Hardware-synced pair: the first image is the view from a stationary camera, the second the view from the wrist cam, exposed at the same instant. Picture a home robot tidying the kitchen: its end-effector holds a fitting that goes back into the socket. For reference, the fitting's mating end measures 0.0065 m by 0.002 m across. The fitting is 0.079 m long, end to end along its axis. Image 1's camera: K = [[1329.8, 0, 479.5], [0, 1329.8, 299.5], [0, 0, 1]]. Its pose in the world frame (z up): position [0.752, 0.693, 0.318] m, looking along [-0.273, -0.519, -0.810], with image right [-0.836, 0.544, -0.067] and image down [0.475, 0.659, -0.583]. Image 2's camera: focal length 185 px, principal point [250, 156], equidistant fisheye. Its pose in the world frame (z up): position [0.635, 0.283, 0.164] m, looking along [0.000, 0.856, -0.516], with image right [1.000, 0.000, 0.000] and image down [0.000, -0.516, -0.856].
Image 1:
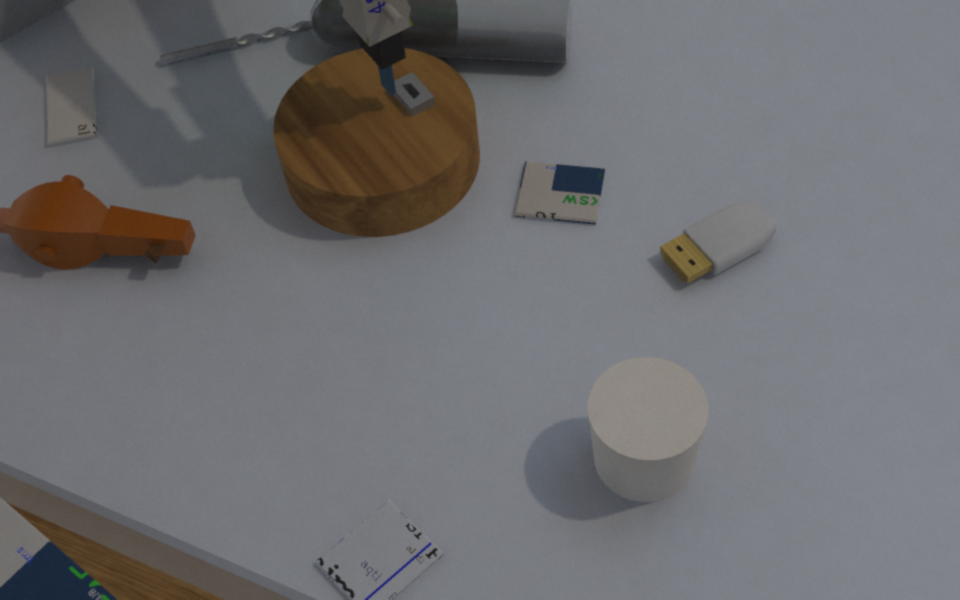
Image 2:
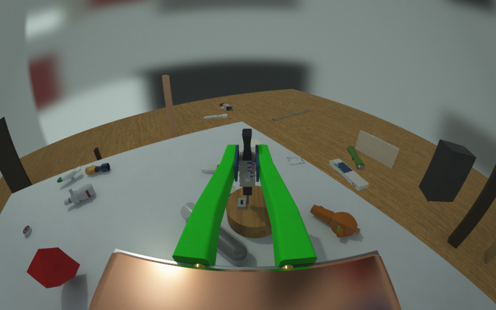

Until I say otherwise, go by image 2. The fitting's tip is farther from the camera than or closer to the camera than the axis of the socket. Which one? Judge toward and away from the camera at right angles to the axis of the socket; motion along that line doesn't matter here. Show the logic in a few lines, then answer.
Image 2: leading end at [247, 202], socket at [241, 202]
Image 1: leading end at [389, 89], socket at [411, 90]
Let g be the gap along the axis, d the offset away from image 2's camera, and s the offset to the right in image 2
s ≈ 6.3 mm
In image 2 it looks -0.2 mm out along the axis: 0.71 g + 0.71 d - 0.02 s = -0.2
In image 1 it looks 1.2 mm out along the axis: 0.71 g - 0.63 d - 0.33 s = 1.2
Solving: g = 2.4 mm, d = -2.5 mm
=> Closer
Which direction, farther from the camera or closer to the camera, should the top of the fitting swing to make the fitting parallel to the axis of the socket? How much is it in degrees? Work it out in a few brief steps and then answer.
Leading end at [247, 202]
50 mm back along its center line: [247, 162]
If it were straight, that would be at [247, 162]
The difference has a component of 0.0 px farther from the camera
At about 0.61 px/mm, that's 0.0 / 0.61 = 0.0 mm
Its top leans asin(0.0 / 50) = 0° that way
=> 0°
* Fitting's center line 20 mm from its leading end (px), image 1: [381, 41]
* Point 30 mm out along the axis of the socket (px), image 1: [400, 17]
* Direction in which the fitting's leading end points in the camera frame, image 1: [0.07, 0.58, 0.81]
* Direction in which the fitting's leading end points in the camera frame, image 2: [0.00, 0.86, 0.52]
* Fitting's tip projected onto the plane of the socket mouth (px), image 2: [247, 203]
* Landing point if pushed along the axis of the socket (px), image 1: [390, 95]
